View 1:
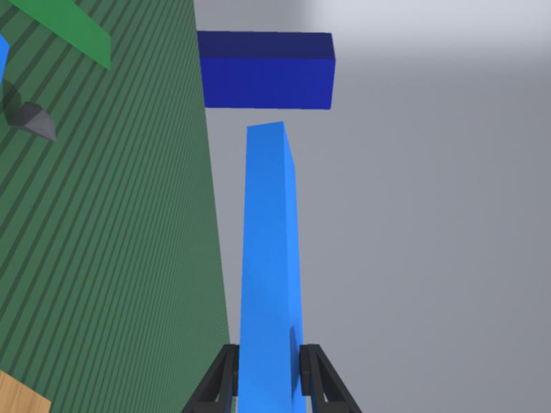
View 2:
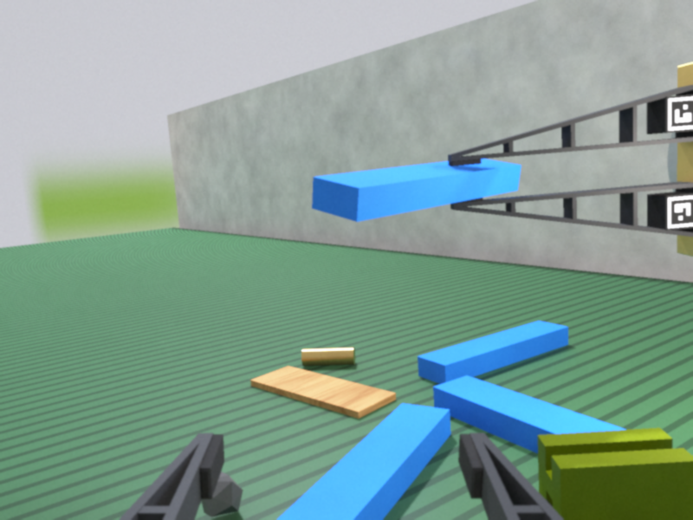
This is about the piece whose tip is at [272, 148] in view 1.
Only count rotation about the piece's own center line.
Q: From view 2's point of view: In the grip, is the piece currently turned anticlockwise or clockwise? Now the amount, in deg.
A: Clockwise, 11°
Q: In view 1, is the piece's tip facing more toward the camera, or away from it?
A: Away
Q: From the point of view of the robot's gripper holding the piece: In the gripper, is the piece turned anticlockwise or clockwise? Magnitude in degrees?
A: Anticlockwise, 11°
